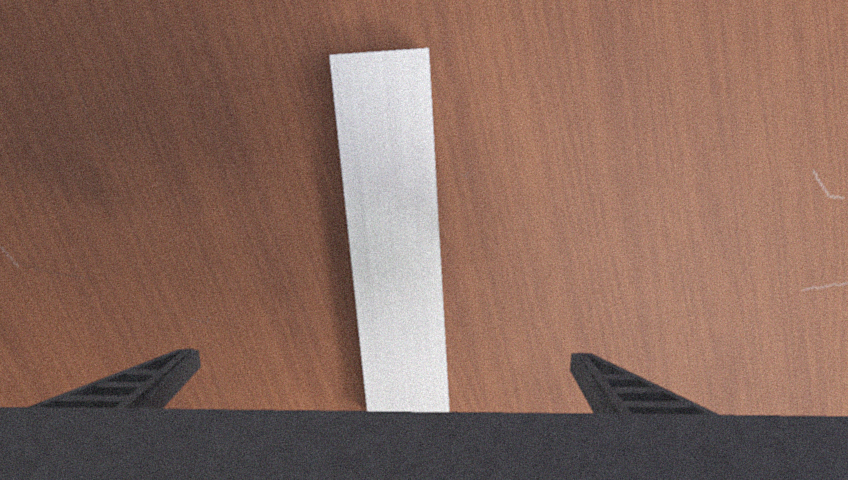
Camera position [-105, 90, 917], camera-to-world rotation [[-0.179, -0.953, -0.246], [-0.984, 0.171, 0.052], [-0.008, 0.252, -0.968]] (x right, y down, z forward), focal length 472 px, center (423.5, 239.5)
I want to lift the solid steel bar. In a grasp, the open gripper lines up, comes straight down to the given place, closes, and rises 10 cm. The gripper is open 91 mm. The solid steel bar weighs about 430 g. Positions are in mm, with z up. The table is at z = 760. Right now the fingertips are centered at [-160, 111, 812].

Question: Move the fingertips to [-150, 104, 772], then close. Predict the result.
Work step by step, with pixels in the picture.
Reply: Open fingertips: [268, 265] and [550, 267]
Their height above the table: 12 mm
Way in: clear.
The fingers overlap it by 4 mm from their tips.
Width at the pads: 27 mm
Once gripped, the pads press on it head-on.
Weight: about 430 g
Center of mass: [397, 258], 1 mm horizontally from the middle of where it's gripped
The pads can hold that.
Answer: It's held firmly, and lifts cleanly.

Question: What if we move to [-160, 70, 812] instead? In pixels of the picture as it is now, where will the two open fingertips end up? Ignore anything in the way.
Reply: [363, 330] and [740, 334]

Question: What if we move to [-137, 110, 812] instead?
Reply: [173, 267] and [562, 270]

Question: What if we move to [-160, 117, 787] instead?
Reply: [221, 318] and [525, 321]

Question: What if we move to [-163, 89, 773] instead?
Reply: [324, 296] and [605, 299]

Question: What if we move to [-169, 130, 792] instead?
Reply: [179, 362] and [488, 365]

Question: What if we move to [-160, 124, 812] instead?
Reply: [151, 365] and [518, 369]
